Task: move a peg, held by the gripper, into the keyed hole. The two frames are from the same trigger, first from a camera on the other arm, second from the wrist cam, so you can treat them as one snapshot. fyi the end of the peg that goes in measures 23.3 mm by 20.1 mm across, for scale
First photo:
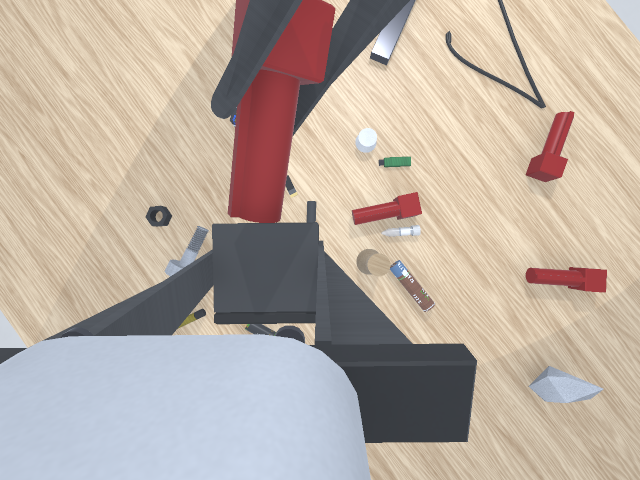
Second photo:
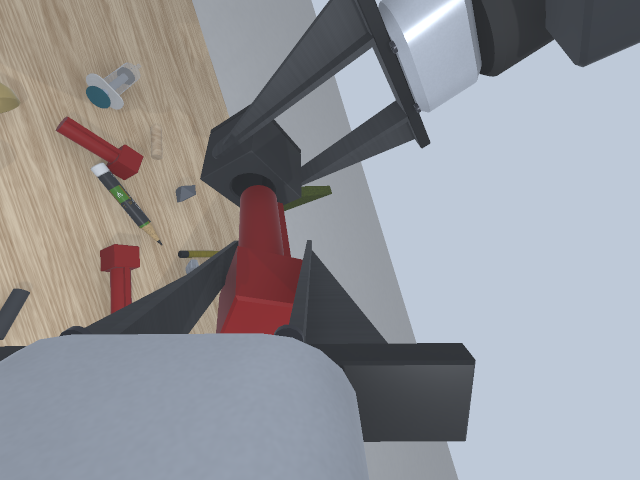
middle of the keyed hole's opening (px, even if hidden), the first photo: (272, 224)
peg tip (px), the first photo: (258, 216)
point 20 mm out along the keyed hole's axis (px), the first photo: (271, 179)
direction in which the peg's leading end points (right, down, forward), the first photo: [-0.18, 0.94, 0.30]
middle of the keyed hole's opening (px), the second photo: (252, 189)
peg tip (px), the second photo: (258, 201)
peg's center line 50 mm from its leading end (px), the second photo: (261, 263)
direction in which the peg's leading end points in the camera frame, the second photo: [-0.17, -0.63, 0.75]
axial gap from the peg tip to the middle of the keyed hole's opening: 4 mm
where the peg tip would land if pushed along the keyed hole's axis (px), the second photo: (259, 196)
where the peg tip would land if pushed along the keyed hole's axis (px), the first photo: (258, 224)
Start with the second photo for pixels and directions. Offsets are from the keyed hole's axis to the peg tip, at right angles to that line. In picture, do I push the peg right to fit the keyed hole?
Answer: No
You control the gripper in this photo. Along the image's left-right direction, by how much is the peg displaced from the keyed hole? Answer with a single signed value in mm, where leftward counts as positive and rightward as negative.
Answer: -4 mm
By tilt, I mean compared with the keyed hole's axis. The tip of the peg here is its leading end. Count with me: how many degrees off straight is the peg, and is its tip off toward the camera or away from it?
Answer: 19 degrees, away from the camera.
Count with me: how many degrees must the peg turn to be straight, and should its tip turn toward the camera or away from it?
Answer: 19 degrees, toward the camera.
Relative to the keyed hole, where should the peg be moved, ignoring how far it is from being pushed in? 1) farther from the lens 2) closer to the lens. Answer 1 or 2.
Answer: 2
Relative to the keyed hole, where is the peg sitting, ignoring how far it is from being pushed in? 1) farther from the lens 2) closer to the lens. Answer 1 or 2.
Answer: 1
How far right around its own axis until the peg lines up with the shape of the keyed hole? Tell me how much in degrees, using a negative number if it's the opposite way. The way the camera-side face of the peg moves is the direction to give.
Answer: 32
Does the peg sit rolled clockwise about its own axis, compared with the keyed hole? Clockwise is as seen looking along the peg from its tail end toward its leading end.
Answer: no
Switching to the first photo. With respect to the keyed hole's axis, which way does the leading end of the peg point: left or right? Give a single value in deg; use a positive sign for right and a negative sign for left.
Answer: -8
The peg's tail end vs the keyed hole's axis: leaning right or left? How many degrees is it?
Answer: right, 8 degrees
